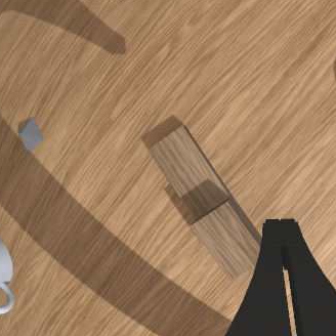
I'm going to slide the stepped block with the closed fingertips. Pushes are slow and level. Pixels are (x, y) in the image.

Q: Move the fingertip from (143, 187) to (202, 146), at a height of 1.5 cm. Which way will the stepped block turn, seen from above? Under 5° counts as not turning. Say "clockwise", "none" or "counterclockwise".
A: clockwise
